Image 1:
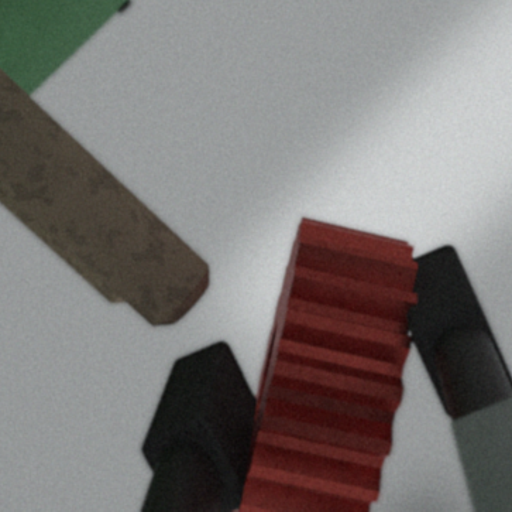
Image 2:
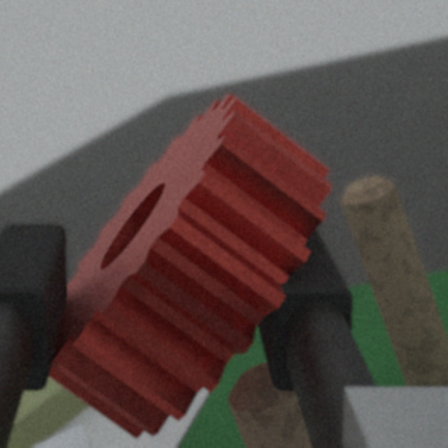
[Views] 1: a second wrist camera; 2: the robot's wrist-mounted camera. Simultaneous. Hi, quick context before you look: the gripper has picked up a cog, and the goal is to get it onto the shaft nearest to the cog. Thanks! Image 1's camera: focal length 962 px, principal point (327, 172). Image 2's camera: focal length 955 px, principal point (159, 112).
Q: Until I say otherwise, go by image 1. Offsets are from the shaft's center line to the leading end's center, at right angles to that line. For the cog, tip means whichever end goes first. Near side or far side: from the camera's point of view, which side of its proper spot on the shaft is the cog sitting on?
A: Near side
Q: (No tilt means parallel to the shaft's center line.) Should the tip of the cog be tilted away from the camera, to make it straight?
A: No
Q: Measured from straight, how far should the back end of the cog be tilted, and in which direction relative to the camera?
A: 12°, away from the camera
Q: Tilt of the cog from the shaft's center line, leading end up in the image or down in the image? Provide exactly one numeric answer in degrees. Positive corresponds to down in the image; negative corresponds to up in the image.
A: 30
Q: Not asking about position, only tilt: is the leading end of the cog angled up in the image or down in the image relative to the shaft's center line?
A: down
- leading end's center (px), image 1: (265, 371)
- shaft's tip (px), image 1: (190, 304)
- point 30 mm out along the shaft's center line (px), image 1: (336, 439)
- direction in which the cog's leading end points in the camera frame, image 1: [-0.97, -0.23, -0.06]
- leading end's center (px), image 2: (223, 293)
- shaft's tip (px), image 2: (262, 376)
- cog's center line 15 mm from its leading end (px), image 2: (139, 231)
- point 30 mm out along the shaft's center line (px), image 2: (190, 189)
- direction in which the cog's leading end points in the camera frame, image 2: [0.79, 0.60, 0.11]
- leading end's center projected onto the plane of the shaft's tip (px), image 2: (258, 382)
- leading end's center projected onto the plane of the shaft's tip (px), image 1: (193, 304)
